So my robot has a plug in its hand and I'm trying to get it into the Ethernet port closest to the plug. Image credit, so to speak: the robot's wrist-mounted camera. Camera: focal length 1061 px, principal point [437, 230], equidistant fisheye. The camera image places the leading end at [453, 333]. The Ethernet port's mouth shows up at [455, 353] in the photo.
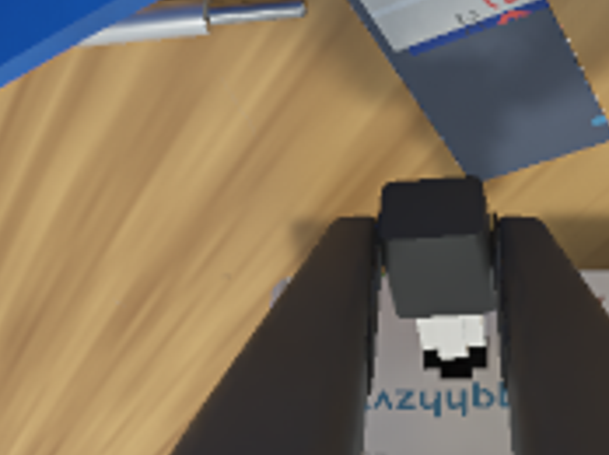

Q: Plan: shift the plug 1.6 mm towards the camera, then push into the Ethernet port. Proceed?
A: No. That move goes the wrong way. Tilt the plug's rear end 5 deg right, pivoting on its leading end. Move the plug 1.6 mm away from the camera. Then slide it straight in.
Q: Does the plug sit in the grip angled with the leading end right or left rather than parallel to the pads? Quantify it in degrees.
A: 6 deg right
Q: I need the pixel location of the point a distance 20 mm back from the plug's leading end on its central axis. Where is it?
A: [442, 270]
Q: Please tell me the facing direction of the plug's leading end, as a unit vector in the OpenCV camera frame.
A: [0.11, 0.62, 0.77]
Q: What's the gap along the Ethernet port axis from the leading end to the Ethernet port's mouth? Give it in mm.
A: 8.9 mm
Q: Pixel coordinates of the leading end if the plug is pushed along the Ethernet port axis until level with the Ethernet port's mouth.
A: [454, 359]
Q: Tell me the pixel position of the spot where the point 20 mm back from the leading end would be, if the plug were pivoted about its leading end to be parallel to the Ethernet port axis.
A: [452, 268]
